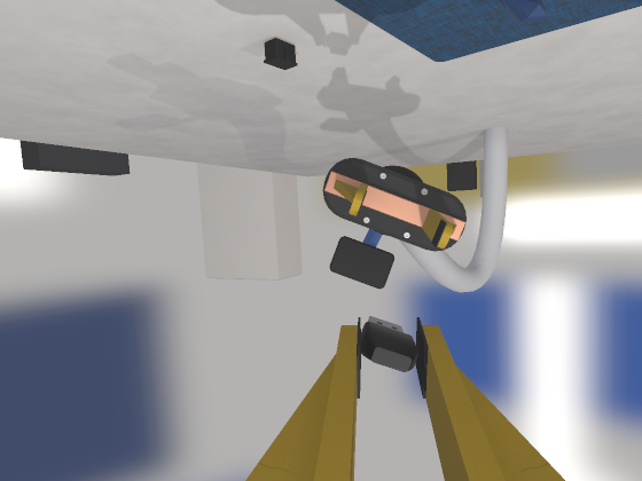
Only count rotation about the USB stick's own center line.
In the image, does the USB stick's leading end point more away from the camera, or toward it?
Away
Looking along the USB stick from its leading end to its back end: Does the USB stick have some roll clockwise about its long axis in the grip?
No
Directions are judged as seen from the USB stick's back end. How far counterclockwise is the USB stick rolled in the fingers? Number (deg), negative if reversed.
-20
